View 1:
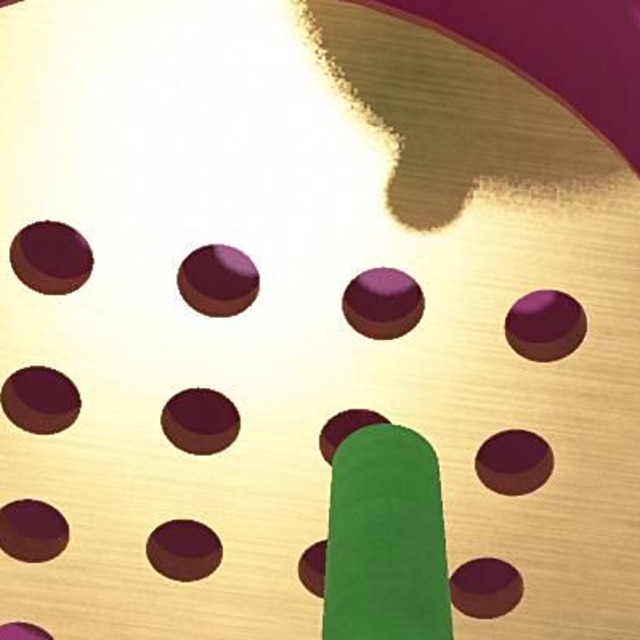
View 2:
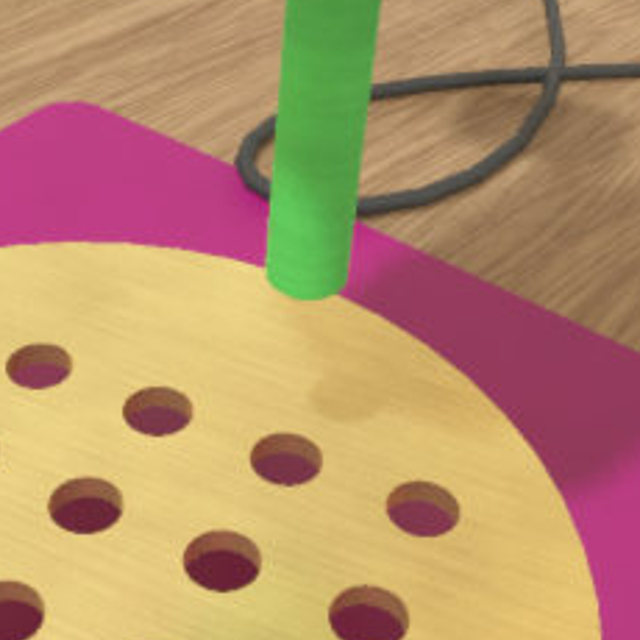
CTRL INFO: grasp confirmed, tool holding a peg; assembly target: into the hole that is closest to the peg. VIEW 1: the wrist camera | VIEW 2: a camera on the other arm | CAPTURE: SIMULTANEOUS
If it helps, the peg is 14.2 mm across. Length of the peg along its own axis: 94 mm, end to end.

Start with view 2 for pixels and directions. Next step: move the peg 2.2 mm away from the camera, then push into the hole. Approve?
No. That move goes the wrong way. Shift the peg 2.2 mm toward the camera. Then push it straight in.
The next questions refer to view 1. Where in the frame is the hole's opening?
(383,304)
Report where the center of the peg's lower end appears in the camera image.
(385,464)
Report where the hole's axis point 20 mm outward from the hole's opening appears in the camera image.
(384,373)
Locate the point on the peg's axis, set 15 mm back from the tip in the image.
(386,550)
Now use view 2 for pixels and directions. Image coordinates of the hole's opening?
(286,458)
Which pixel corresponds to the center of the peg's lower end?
(306,278)
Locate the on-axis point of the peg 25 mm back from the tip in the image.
(317,157)
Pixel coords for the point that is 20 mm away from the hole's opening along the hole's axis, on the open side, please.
(293,384)
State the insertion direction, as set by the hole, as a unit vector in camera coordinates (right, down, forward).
[-0.10, 0.75, 0.65]
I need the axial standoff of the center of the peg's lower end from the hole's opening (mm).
43.1 mm
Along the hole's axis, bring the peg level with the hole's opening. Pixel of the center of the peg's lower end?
(289,451)
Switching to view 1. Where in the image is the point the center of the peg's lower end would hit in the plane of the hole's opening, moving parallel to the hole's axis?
(383,292)
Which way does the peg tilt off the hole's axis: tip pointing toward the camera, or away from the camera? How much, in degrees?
0.0°
